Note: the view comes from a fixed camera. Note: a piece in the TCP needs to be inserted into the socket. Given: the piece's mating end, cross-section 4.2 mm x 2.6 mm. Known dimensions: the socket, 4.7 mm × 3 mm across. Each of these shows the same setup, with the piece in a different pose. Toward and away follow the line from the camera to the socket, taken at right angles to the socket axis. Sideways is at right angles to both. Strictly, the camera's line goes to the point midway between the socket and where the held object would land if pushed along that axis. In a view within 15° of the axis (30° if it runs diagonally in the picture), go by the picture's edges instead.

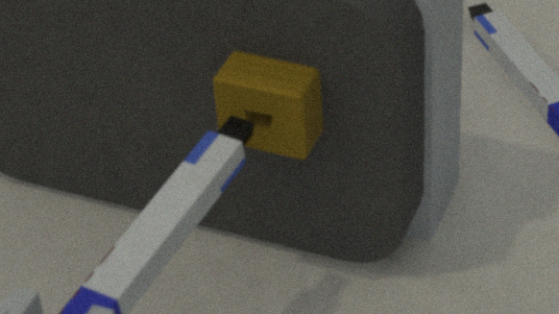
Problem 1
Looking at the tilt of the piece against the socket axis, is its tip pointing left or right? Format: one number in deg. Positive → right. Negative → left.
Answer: 3

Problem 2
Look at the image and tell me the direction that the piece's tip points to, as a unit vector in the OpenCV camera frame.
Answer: [0.43, -0.63, 0.64]

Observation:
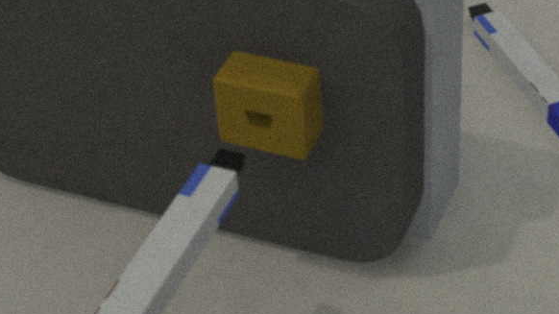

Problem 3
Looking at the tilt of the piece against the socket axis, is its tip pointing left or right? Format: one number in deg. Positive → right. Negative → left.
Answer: 0

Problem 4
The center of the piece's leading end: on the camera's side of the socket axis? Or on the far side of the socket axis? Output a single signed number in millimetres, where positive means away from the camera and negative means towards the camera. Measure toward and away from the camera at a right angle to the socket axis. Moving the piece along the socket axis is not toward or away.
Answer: 0.0

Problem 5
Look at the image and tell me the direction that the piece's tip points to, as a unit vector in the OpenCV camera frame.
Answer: [0.32, -0.59, 0.74]

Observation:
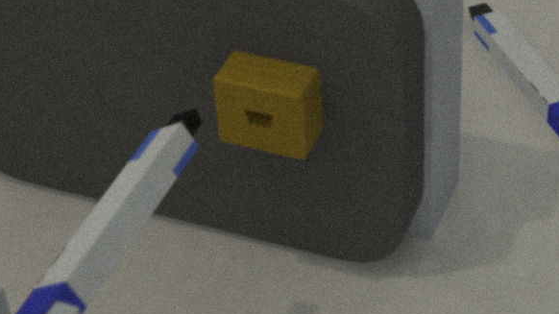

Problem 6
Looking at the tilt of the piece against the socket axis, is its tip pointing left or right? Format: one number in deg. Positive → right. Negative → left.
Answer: 0

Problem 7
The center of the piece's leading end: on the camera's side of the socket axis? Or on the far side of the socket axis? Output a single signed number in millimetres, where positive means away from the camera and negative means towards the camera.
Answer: -3.9

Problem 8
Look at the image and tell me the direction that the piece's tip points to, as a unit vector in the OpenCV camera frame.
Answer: [0.31, -0.59, 0.74]

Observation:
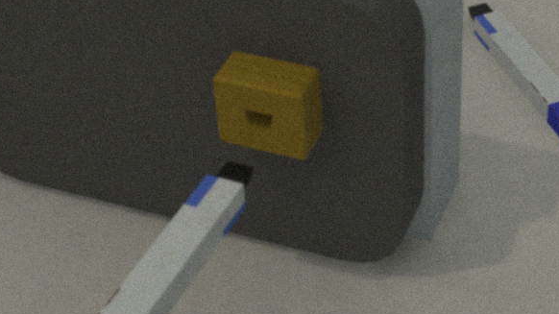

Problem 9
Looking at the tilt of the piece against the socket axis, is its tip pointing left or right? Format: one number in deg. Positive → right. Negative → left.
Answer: 3

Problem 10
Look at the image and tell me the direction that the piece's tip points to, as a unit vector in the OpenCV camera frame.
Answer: [0.35, -0.56, 0.75]
